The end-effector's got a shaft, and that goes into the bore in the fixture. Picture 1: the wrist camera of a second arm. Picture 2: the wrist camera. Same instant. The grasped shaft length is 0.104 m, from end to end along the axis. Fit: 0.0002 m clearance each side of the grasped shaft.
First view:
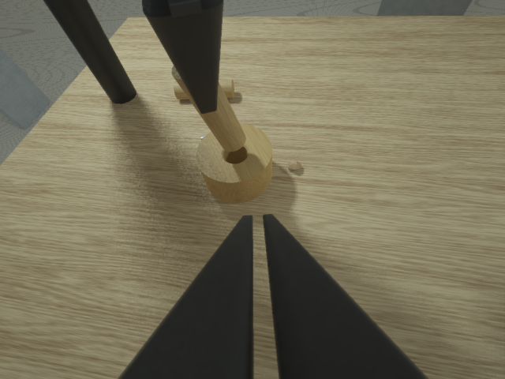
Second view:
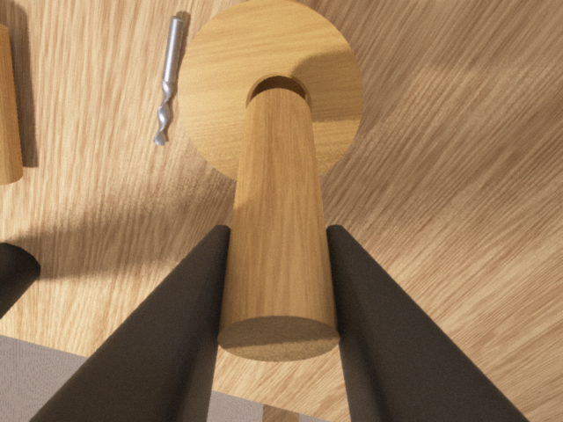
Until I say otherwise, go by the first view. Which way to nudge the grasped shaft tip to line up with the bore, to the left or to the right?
Left
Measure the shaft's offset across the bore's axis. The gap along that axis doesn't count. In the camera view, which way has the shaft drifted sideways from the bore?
To the right
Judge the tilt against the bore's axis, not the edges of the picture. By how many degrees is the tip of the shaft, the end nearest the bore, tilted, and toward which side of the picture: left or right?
13° to the right
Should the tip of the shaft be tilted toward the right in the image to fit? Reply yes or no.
no
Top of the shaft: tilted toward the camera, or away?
Toward
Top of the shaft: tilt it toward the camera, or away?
Away
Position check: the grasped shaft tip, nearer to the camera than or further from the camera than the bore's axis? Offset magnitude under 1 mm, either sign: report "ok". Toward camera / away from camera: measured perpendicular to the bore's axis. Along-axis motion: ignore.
ok
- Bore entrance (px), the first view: [235, 153]
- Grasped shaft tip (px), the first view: [233, 140]
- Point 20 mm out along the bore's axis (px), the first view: [233, 142]
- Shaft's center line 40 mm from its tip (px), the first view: [220, 118]
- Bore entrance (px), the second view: [278, 107]
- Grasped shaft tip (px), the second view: [278, 119]
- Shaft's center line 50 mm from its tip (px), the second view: [278, 194]
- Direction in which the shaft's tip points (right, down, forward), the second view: [-0.01, -0.74, 0.67]
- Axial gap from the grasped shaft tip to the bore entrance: 2.30 cm
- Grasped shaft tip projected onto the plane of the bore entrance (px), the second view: [279, 105]
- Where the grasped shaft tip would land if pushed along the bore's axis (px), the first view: [236, 153]
